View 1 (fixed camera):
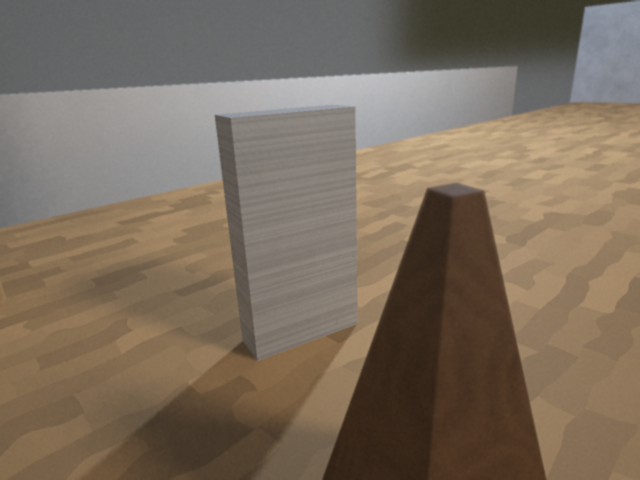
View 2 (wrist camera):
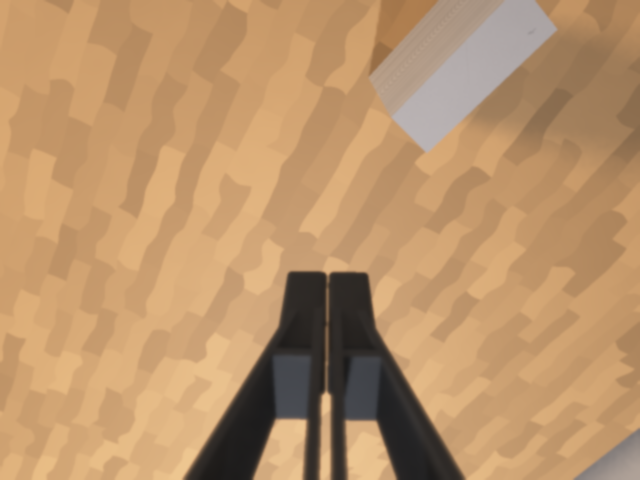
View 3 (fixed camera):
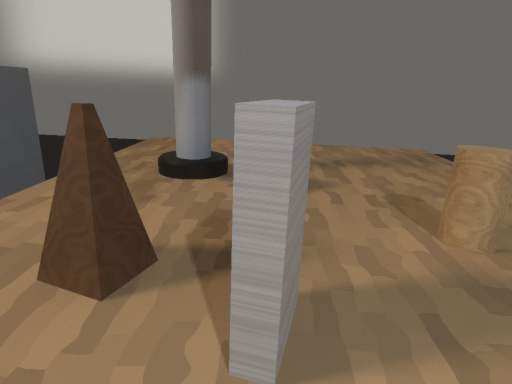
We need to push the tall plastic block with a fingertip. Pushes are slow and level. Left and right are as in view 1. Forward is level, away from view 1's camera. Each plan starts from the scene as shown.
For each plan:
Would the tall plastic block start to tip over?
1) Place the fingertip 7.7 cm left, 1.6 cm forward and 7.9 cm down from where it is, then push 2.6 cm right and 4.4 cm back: Yes.
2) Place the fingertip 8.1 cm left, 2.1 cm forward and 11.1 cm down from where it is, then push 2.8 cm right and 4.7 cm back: Yes.
